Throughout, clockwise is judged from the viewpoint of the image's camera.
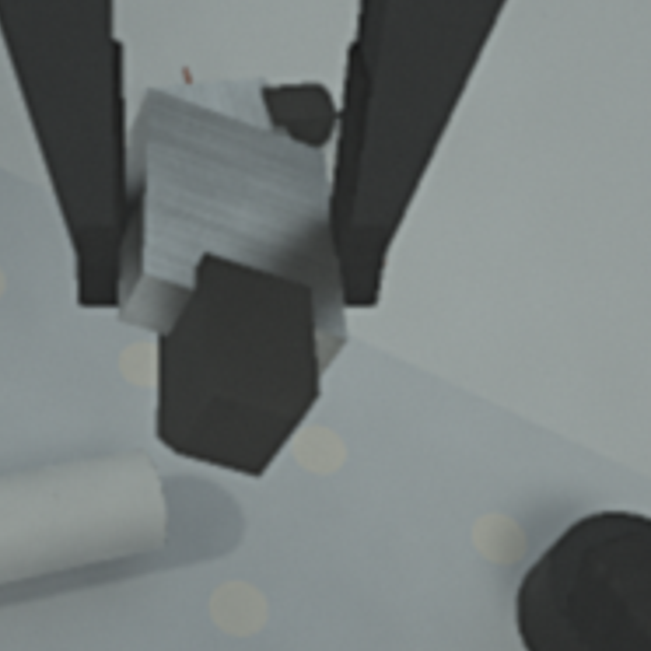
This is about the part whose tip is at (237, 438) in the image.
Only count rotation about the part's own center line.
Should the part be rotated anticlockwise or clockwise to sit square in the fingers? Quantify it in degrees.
22° anticlockwise
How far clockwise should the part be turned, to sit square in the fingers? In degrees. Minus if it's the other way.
-22
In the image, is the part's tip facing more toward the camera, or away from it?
Toward
